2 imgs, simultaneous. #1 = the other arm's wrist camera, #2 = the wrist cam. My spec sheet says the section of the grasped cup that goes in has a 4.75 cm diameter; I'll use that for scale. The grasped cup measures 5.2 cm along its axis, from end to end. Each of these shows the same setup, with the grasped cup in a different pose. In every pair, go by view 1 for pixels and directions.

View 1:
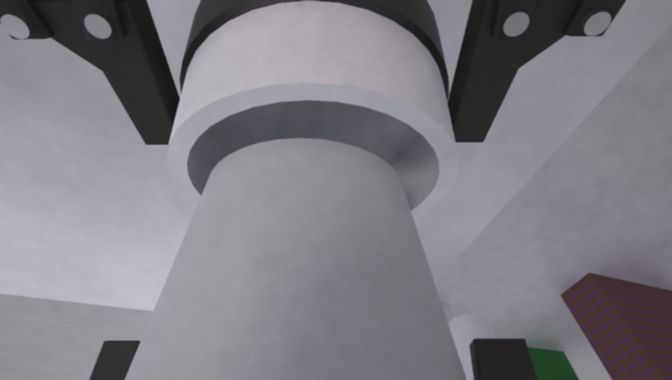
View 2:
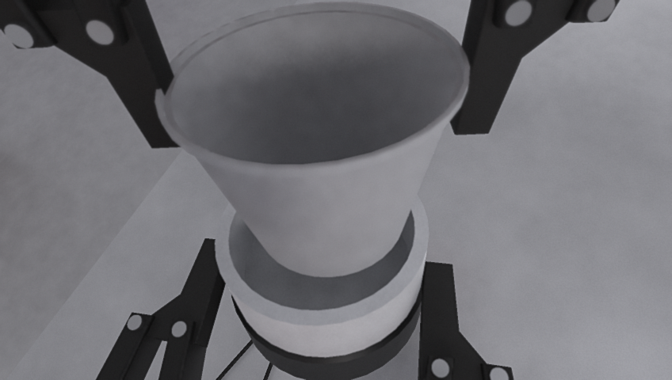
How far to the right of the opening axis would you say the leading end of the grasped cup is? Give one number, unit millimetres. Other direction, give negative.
-2

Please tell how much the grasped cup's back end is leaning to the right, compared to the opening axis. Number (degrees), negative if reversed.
0
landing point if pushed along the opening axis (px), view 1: [306, 193]

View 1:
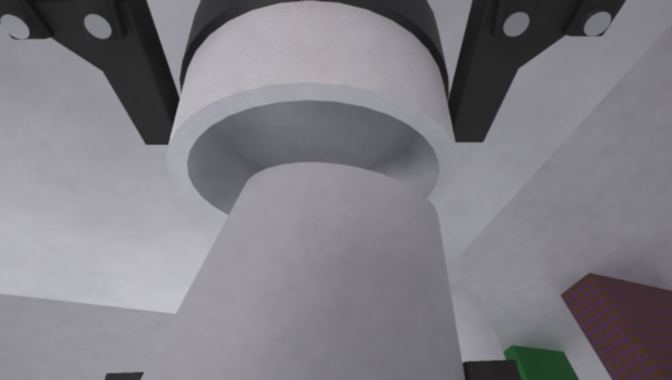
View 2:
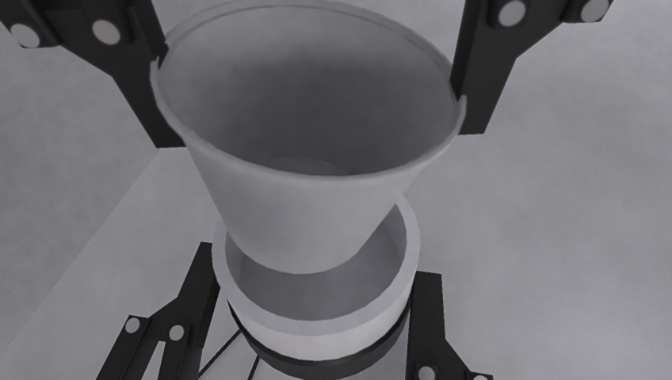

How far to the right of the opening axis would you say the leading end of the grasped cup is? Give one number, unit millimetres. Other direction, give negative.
6

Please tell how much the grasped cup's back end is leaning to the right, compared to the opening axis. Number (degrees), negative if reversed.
-10
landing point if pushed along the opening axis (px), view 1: [338, 194]

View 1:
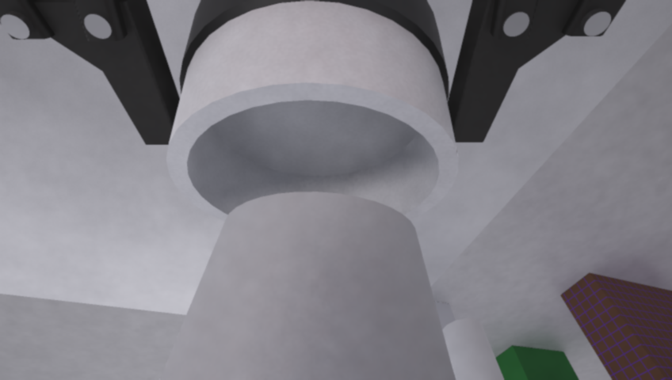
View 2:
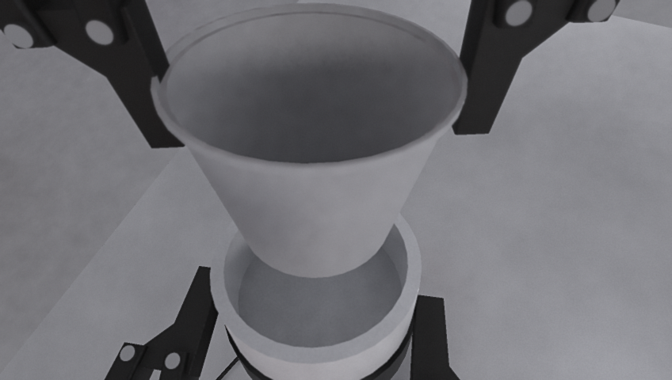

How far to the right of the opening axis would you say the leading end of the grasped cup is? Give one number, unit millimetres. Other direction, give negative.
2

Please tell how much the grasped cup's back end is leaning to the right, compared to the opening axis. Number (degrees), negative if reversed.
-3
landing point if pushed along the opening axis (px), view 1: [321, 204]

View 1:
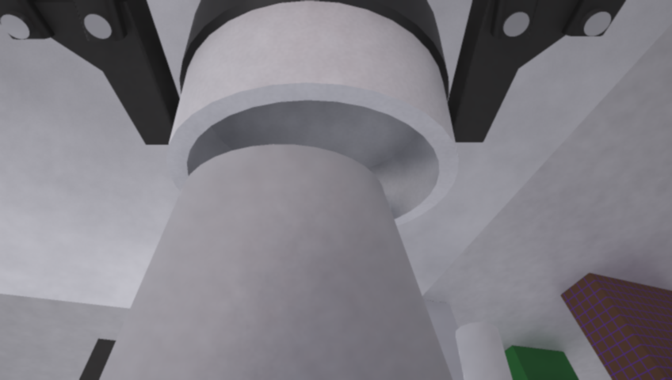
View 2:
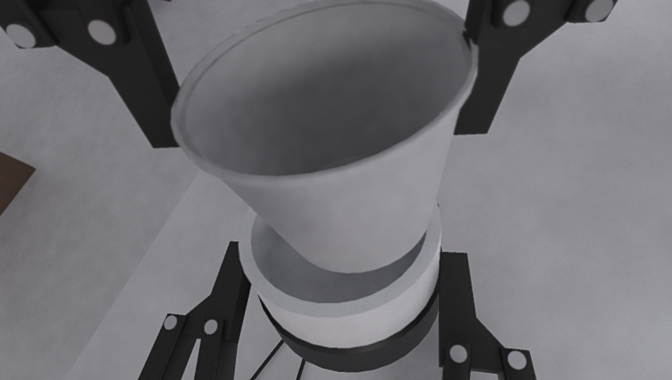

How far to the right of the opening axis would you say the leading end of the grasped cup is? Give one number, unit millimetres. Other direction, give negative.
-7

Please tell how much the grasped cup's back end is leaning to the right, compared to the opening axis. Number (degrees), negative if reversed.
2
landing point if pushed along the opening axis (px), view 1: [287, 190]

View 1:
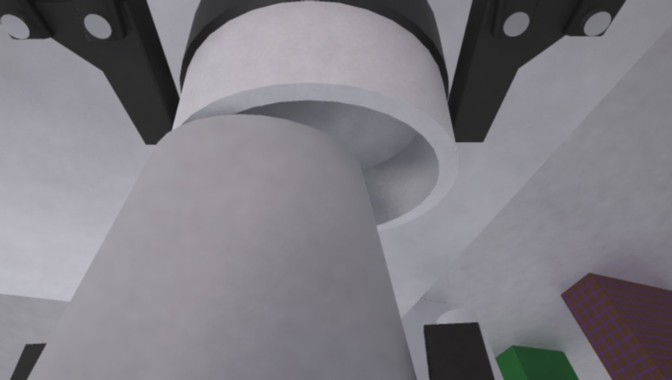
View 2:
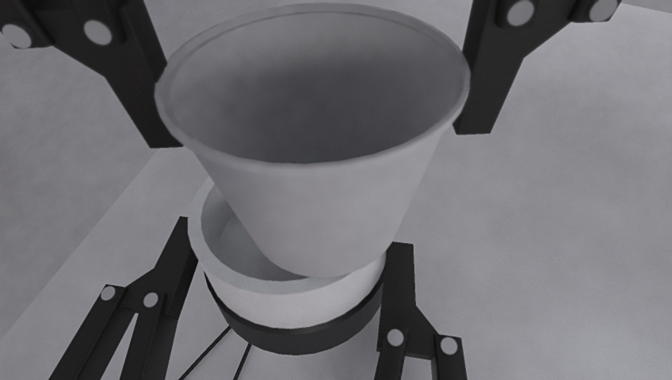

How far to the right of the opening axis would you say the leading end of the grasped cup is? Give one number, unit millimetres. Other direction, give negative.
-13

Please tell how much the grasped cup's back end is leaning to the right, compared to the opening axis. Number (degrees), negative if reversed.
0
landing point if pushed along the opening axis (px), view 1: [261, 178]
